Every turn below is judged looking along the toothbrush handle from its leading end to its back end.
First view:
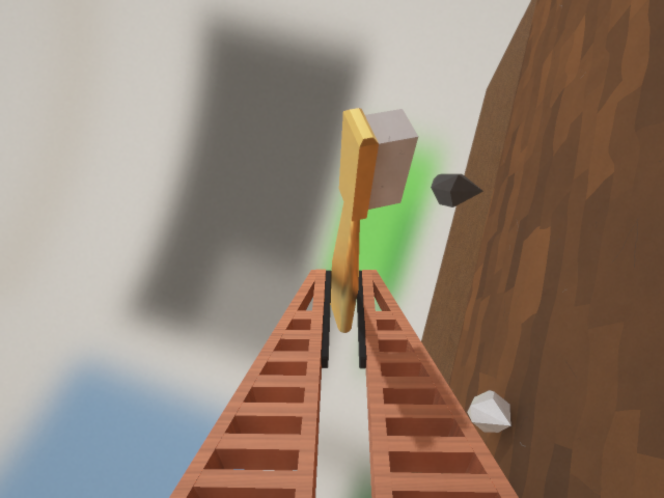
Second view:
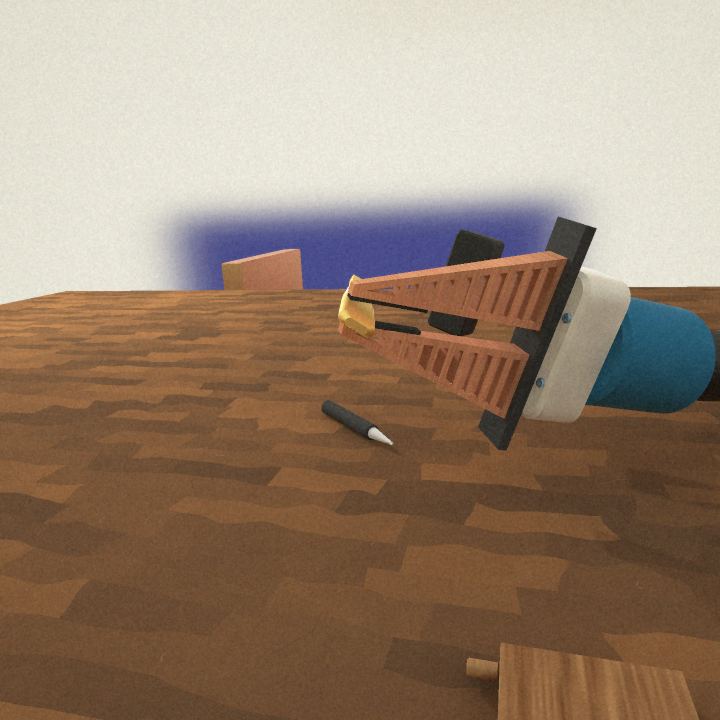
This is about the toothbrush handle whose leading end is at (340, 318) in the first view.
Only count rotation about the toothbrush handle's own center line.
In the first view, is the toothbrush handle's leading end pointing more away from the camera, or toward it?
Away
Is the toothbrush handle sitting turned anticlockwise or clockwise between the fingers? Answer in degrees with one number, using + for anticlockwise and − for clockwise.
-17
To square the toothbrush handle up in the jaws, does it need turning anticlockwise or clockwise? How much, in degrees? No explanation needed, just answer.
17° anticlockwise
